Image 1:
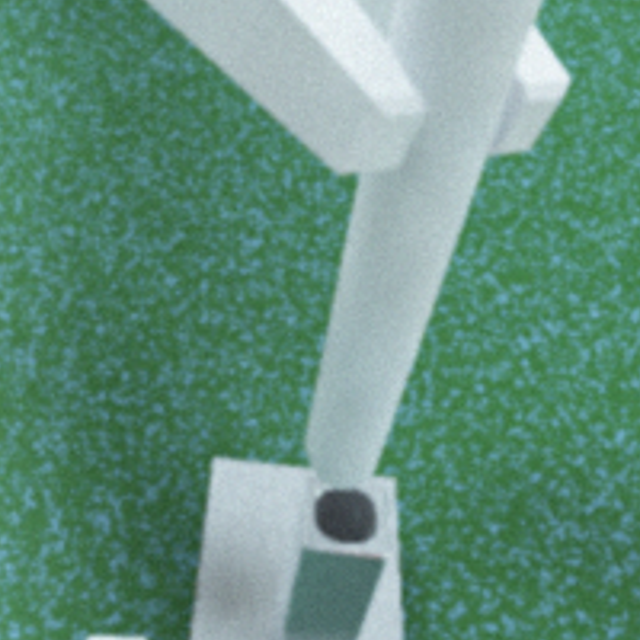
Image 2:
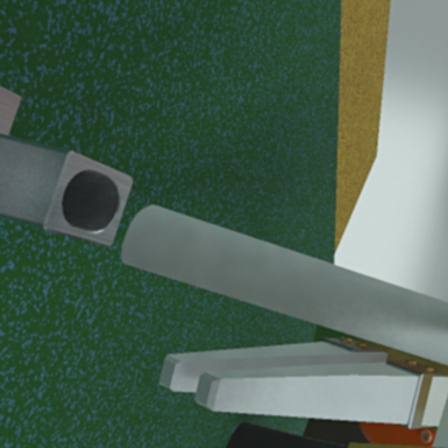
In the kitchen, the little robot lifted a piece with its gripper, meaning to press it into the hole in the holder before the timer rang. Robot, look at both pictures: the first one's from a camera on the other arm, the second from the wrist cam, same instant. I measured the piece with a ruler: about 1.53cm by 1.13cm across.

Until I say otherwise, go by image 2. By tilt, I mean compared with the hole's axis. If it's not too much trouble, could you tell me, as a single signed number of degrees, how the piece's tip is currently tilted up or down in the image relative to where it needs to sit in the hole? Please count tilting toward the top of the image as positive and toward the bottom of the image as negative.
+4°
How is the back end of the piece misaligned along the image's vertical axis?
Tilted down
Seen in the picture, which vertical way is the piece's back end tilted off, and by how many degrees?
Down, 4°
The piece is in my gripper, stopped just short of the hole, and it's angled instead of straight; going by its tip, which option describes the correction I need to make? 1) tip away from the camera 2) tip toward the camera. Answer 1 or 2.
1
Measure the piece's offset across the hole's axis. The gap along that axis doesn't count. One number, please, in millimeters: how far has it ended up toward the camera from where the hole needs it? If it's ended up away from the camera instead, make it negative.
+2.0 mm
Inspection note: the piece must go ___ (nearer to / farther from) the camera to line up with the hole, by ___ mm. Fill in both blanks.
Farther from, 2.0 mm
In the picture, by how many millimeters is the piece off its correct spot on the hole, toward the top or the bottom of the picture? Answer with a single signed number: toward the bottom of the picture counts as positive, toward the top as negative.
+3.8 mm
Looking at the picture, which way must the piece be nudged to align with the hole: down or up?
Up
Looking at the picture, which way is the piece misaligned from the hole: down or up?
Down
